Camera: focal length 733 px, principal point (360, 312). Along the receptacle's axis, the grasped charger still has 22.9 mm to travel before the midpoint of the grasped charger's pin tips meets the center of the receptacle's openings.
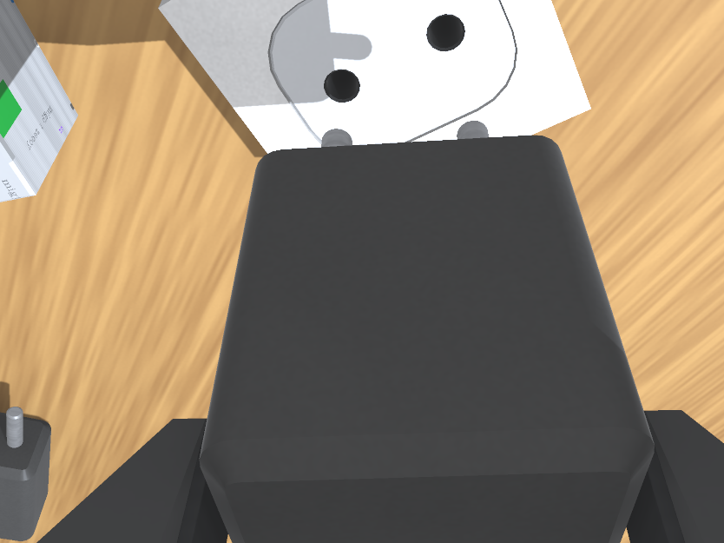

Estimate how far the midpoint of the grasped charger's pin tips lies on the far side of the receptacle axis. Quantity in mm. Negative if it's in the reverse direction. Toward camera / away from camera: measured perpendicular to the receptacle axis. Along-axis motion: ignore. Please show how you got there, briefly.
Tip at (404, 136), receptacle at (392, 60)
Gap along the axis ≈ 22.9 mm
Pushed straight in, it lands at (399, 59)
Its miss has a component of 0.7 px to the near side
Scale that way ≈ 5.8 px/mm
Offset = 0.7 / 5.8 = 0.1 mm
So: -0.1
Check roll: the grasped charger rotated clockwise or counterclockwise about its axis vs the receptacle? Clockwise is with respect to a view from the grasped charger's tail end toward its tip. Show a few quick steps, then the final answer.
Across its tip, its midline runs from (322, 141) to (487, 131)
Matched to the receptacle, that would run from (333, 169) to (480, 100)
So it's rolled about 25° clockwise
So: Clockwise
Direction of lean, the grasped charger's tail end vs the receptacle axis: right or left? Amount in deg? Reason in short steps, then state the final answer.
Tip at (404, 136)
50 mm back along its center line: (419, 430)
If it were straight, that would be at (420, 429)
The difference has a component of 1.1 px left
At about 10.76 px/mm, that's 1.1 / 10.76 = 0.1 mm
Its tail end leans asin(0.1 / 50) = 0° that way
So: 0 deg
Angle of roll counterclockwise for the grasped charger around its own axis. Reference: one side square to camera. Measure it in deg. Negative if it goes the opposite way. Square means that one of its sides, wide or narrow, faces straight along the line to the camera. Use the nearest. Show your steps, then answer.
Across its tip, its midline runs from (322, 141) to (487, 131)
Square to the camera, that would run from (322, 142) to (487, 130)
So it's rolled about 1° clockwise
So: -1
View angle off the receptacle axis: 27 deg
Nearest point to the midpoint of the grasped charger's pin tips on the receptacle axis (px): (395, 137)
